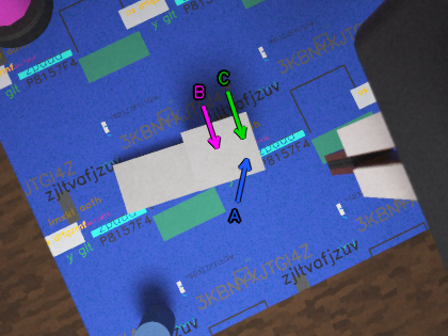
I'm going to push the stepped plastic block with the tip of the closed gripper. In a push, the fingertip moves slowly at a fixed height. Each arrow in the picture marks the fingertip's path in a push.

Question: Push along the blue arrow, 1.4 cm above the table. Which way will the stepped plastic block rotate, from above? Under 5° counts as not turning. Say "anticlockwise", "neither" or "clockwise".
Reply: anticlockwise
